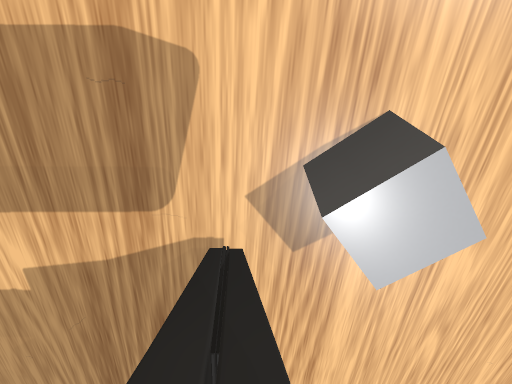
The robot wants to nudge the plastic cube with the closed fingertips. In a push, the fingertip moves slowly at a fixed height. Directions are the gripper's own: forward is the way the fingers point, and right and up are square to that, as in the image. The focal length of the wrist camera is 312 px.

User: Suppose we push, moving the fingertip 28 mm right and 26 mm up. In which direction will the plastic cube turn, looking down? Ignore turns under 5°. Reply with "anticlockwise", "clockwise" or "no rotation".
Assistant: clockwise
